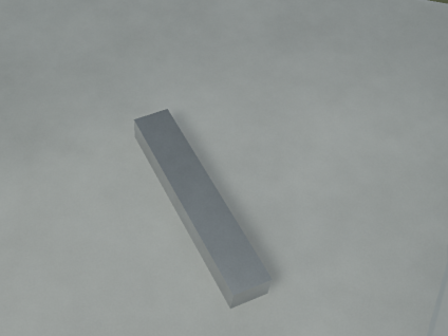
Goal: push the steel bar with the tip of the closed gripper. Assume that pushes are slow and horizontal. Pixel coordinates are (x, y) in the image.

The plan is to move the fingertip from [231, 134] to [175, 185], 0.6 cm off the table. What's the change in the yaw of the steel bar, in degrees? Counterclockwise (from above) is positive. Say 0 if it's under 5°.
25
